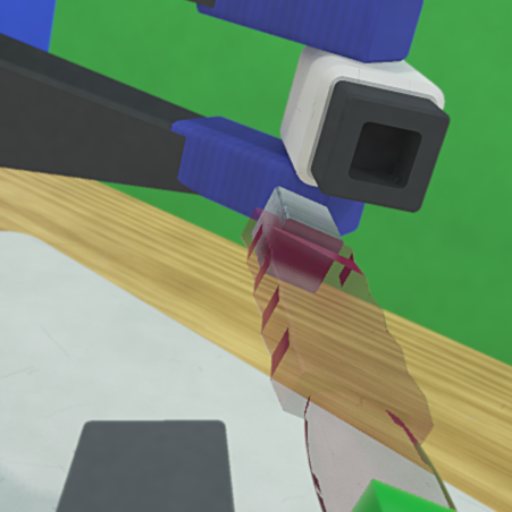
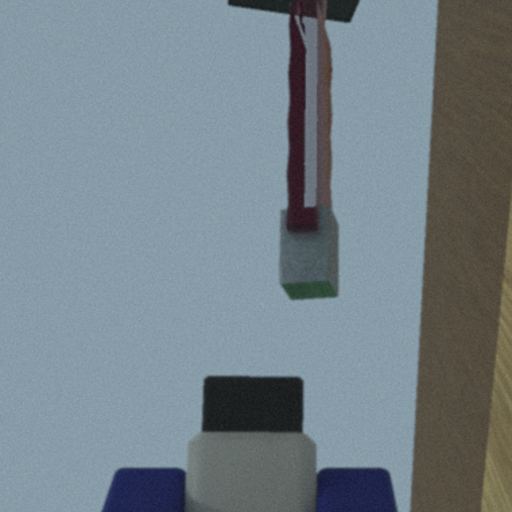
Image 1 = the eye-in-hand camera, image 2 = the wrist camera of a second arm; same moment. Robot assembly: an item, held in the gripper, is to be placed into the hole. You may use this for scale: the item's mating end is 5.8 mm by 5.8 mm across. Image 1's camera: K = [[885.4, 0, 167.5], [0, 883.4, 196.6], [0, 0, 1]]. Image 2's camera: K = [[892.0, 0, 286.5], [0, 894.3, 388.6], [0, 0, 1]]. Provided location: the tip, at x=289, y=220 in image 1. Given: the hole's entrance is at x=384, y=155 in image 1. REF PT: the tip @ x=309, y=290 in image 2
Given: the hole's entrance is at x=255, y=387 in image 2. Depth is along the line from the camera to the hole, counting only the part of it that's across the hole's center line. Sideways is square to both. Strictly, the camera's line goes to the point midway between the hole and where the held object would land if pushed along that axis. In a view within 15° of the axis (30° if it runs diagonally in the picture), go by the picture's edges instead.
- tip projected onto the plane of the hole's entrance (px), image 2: x=308, y=365
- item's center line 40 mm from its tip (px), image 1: x=380, y=481
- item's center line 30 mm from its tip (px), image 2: x=311, y=52
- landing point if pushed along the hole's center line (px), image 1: x=278, y=191
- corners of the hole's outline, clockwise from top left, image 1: x=364, y=120, x=423, y=133, x=405, y=190, x=346, y=177
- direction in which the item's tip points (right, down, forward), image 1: [0.00, -0.34, 0.94]
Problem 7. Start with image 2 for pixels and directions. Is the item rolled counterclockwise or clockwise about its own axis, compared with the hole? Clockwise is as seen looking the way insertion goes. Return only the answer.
clockwise
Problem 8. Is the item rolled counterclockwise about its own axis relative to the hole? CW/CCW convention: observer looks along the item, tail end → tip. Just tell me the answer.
no
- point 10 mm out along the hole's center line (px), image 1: x=408, y=186
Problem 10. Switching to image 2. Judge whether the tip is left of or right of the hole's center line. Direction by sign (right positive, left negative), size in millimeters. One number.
6
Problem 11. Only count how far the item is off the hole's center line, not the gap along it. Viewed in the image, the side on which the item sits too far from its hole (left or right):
Right
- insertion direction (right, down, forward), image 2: [-0.01, 0.97, -0.24]
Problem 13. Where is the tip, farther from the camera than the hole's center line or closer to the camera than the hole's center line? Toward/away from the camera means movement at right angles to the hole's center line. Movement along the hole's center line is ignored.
closer
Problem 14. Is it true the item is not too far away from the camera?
Yes
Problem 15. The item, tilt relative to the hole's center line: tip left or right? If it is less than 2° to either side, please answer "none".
none
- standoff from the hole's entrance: 9 mm
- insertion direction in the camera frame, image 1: [0.00, -0.34, 0.94]
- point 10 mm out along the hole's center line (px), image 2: x=257, y=308
